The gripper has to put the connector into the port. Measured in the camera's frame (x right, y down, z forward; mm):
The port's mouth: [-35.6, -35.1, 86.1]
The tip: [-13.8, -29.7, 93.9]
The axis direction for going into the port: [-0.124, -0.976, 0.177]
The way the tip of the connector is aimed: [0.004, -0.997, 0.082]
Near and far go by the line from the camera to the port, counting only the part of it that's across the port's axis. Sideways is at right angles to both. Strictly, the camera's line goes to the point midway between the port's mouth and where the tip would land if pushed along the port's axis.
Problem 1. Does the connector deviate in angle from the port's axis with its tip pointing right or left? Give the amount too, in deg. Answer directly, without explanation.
right, 5.9°

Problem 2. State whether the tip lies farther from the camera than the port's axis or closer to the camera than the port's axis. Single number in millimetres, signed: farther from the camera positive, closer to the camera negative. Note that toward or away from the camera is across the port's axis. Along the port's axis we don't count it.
3.8

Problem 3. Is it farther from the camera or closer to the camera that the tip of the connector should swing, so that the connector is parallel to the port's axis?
farther

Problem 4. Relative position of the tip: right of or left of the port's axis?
right
